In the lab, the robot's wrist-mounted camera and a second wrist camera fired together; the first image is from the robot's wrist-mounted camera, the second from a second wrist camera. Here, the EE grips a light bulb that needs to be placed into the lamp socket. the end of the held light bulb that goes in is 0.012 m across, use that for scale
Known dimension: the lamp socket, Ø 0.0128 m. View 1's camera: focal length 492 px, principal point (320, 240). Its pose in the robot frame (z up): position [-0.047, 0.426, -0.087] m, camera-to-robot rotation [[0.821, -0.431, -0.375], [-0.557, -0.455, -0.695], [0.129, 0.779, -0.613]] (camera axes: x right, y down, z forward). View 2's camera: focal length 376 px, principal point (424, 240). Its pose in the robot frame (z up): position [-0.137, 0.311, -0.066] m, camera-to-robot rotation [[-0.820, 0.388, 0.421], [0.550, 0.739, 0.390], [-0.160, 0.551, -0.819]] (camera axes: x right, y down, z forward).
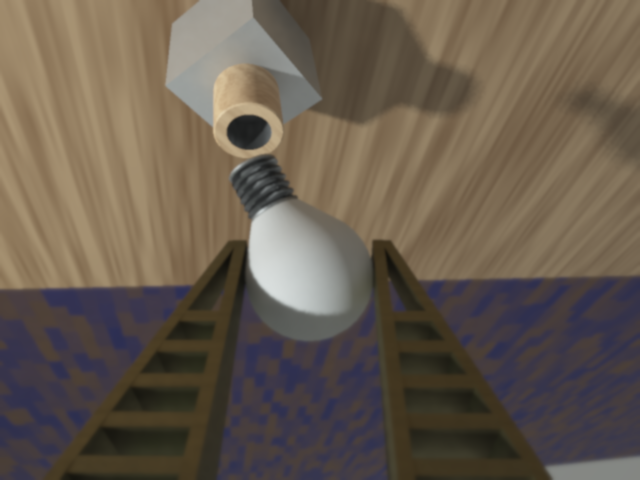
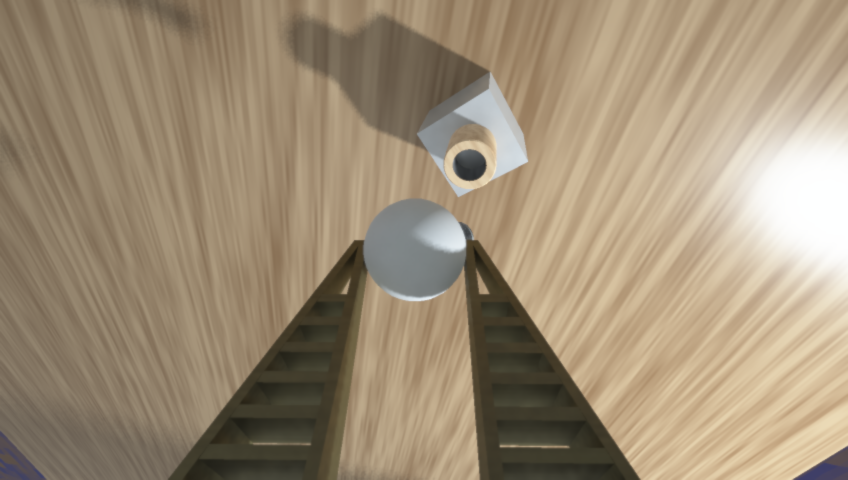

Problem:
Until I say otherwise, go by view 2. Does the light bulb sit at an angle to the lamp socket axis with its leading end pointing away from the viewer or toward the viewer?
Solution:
away

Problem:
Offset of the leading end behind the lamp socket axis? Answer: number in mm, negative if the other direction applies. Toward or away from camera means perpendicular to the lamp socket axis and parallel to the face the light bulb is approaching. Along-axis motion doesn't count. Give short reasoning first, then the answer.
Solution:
View 2: leading end at (458, 239), lamp socket at (469, 165)
View 1: leading end at (251, 167), lamp socket at (249, 132)
Let g be the gap along the axis, d the offset away from view 2's camera, and s the offset to the right in view 2
s ≈ 0.0 mm
In view 2 it looks 24.2 mm out along the axis: 0.39 g + 0.92 d = 24.2
In view 1 it looks 7.6 mm out along the axis: 0.63 g - 0.78 d - 0.01 s = 7.6
Solving: g = 29.3 mm, d = 13.9 mm
Answer: 13.9

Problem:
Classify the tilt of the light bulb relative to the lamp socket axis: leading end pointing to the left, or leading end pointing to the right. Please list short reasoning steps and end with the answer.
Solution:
Leading end at (458, 239)
30 mm back along its center line: (410, 250)
If it were straight, that would be at (448, 300)
The difference has a component of 44.5 px to the left
At about 3.77 px/mm, that's 44.5 / 3.77 = 11.8 mm
Its tail end leans asin(11.8 / 30) = 23° that way, so its leading end points to the right
Answer: right
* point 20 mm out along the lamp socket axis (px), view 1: (252, 182)
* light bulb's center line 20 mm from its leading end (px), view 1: (293, 244)
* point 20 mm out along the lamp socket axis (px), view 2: (465, 189)
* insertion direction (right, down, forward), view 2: [0.16, -0.55, 0.82]
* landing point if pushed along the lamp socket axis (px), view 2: (464, 198)
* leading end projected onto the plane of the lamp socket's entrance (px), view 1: (246, 90)
